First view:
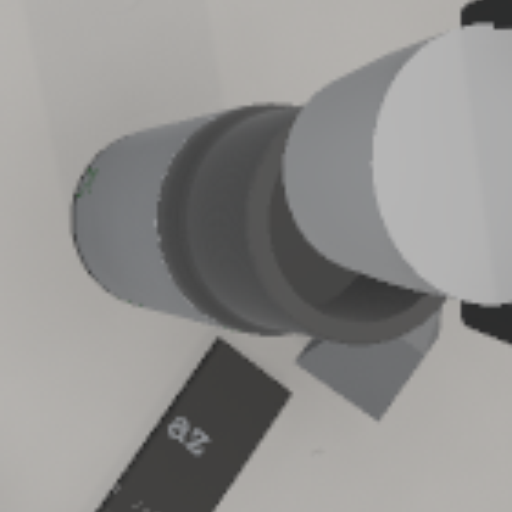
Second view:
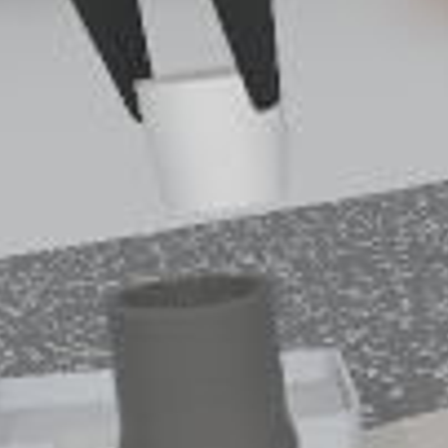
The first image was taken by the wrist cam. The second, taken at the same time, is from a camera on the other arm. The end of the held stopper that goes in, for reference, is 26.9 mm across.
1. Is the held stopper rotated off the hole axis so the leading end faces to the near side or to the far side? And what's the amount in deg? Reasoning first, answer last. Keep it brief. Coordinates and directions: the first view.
Leading end at [373, 172]
20 mm back along its center line: [468, 165]
If it were straight, that would be at [458, 165]
The difference has a component of 9.9 px to the far side
At about 8.35 px/mm, that's 9.9 / 8.35 = 1.2 mm
Its rear end leans asin(1.2 / 20) = 3° that way, so its leading end points to the near side
Answer: 3° to the near side
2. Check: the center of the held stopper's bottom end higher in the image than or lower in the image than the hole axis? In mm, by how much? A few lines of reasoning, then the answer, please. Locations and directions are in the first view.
Leading end at [373, 172], hole at [364, 219]
Gap along the axis ≈ 17.7 mm
Pushed straight in, it lands at [315, 176]
Its miss has a component of 45.0 px toward the top of the picture
Scale that way ≈ 7.49 px/mm
Offset = 45.0 / 7.49 = 6.0 mm
Answer: 6.0 mm higher
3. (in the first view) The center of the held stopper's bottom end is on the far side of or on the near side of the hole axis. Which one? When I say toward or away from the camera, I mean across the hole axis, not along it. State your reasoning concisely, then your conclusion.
The first view: leading end at [373, 172], hole at [364, 219]
The second view: leading end at [225, 198], hole at [188, 292]
Let g be the gap along the axis, d the offset away from the first view's camera, and s the offset downward in the first view
s ≈ -6.0 mm
In the first view it looks 1.1 mm out along the axis: 0.43 g + 0.9 d + 0.04 s = 1.1
In the second view it looks 17.6 mm out along the axis: 0.98 g - 0.15 d + 0.13 s = 17.6
Solving: g = 17.7 mm, d = -7.0 mm
Answer: Near side
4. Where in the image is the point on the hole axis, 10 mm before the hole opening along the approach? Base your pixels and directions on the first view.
[398, 220]
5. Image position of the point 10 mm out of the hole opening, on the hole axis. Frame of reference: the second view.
[182, 242]
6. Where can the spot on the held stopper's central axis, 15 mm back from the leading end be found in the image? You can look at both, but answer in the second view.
[214, 123]
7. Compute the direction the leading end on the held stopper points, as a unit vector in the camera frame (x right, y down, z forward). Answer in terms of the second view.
[0.13, 0.98, 0.12]
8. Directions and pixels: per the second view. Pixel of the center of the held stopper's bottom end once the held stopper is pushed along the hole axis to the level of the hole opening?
[234, 285]
